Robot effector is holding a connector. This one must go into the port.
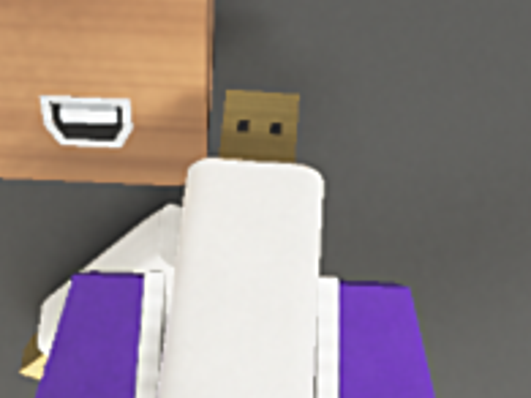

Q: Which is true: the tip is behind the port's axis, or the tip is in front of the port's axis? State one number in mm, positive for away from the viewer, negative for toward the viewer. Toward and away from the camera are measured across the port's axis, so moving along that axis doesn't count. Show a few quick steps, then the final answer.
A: Tip at (261, 113), port at (87, 122)
Gap along the axis ≈ 2.1 mm
Pushed straight in, it lands at (262, 98)
Its miss has a component of 38.5 px toward the viewer
Scale that way ≈ 5.12 px/mm
Offset = 38.5 / 5.12 = 7.5 mm
So: -7.5
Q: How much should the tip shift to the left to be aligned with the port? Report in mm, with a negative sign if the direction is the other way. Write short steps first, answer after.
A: Tip at (261, 113), port at (87, 122)
Gap along the axis ≈ 2.1 mm
Pushed straight in, it lands at (262, 98)
Its miss has a component of 171.8 px to the right
Scale that way ≈ 8.72 px/mm
Offset = 171.8 / 8.72 = 19.7 mm
So: 19.7
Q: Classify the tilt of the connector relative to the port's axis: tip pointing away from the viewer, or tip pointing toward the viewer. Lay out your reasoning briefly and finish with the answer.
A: If it were straight, the connector would be seen about 54° from end-on
It's seen about 45° from end-on
Its back end leans 54 - 45 = 9° toward the viewer, so its tip points away from the viewer
So: away
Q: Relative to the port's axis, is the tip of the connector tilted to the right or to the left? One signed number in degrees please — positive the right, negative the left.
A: 3
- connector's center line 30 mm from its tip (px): (241, 332)
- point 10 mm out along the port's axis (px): (78, 194)
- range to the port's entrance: 15.9 cm
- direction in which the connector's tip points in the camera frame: [0.07, -0.72, 0.69]
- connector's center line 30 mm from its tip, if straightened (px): (251, 357)
